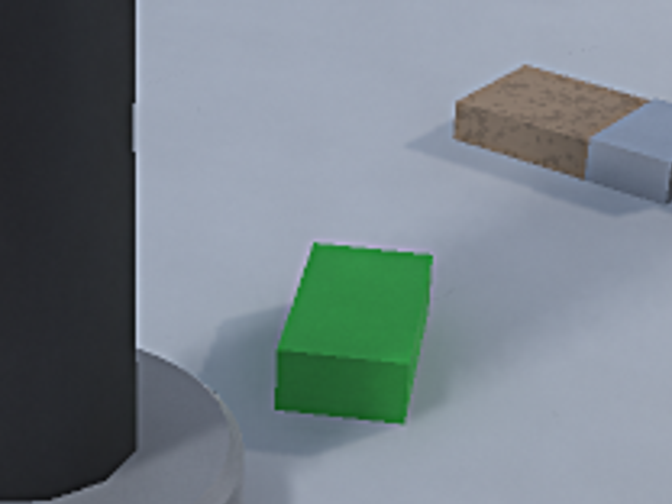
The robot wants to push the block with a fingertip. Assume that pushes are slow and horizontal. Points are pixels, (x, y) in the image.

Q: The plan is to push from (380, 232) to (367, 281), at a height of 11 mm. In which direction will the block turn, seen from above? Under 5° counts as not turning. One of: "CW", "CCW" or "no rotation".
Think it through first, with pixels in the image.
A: In the image, it goes mostly down.
The center of mass is at (356, 329). Projected to the push's height, it's at (357, 318).
The push's line passes through the center of mass.
Pushing down, through the center of mass, slides it with almost no turn.
Answer: no rotation
